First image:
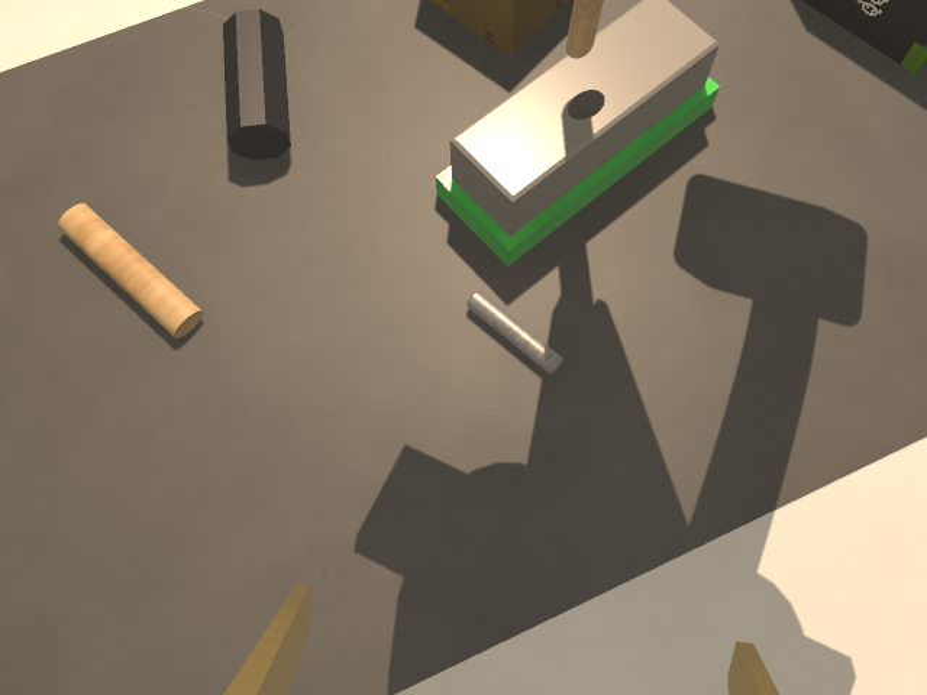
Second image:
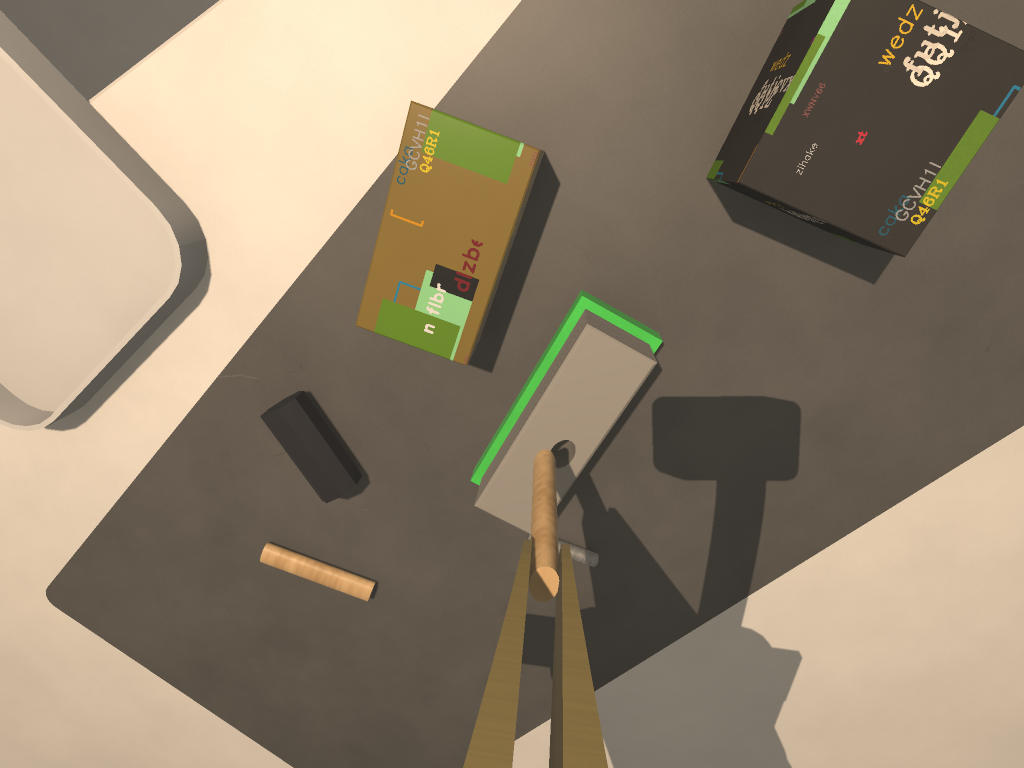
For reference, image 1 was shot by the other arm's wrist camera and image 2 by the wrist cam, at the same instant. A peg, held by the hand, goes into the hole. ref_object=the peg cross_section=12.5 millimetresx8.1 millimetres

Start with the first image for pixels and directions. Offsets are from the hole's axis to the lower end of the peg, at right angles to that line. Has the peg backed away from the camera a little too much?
Yes

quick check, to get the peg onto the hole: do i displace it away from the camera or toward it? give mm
toward the camera, 7.6 mm

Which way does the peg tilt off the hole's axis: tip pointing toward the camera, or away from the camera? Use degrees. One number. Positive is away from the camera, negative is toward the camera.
+1.8

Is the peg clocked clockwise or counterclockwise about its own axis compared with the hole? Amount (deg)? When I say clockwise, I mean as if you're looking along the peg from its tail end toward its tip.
23.2 degrees counterclockwise

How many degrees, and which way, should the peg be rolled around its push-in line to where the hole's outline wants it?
23.2° clockwise.

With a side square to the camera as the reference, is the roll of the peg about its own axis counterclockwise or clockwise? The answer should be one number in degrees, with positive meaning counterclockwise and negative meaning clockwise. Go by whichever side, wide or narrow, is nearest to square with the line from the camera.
-13.9
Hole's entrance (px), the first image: (586, 104)
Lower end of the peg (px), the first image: (580, 42)
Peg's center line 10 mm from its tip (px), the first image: (584, 21)
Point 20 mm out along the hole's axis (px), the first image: (593, 64)
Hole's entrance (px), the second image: (562, 454)
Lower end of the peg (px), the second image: (544, 464)
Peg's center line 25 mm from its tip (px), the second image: (544, 504)
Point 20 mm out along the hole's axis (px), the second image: (561, 480)
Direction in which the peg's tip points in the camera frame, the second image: [0.05, -0.40, 0.92]
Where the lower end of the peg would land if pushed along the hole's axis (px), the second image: (546, 439)
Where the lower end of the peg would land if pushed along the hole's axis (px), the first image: (573, 83)

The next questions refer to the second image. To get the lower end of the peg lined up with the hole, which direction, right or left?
Right

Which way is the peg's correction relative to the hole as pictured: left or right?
Right
